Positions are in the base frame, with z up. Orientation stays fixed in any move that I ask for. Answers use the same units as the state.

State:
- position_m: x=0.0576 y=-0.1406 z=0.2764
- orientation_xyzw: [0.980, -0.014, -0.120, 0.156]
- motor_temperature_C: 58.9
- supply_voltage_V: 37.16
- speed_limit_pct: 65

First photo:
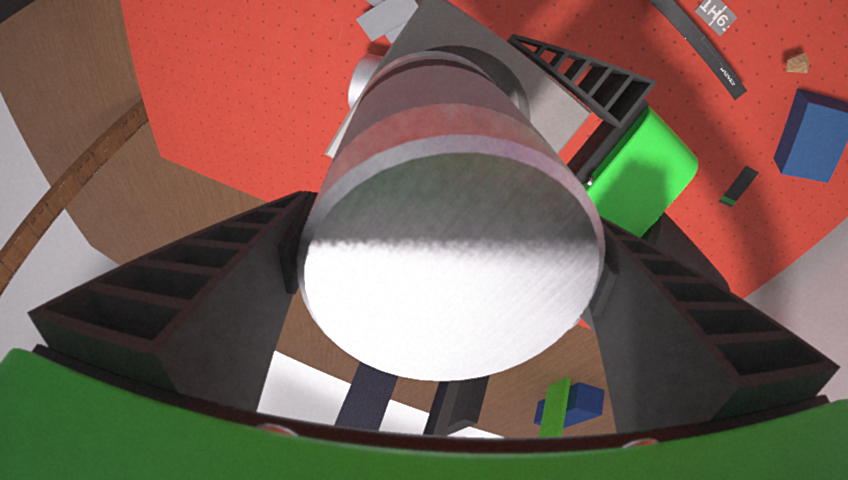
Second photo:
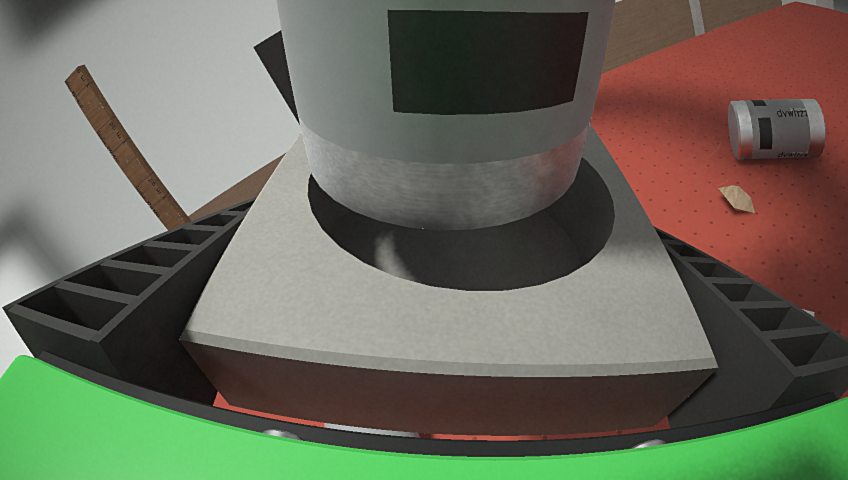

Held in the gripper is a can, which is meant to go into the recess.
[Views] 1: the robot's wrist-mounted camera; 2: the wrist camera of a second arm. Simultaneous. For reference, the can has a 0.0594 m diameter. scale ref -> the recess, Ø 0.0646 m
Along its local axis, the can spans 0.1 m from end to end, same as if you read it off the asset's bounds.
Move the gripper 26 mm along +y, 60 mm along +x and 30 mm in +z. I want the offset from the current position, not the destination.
x=0.0600 y=0.0260 z=0.0300
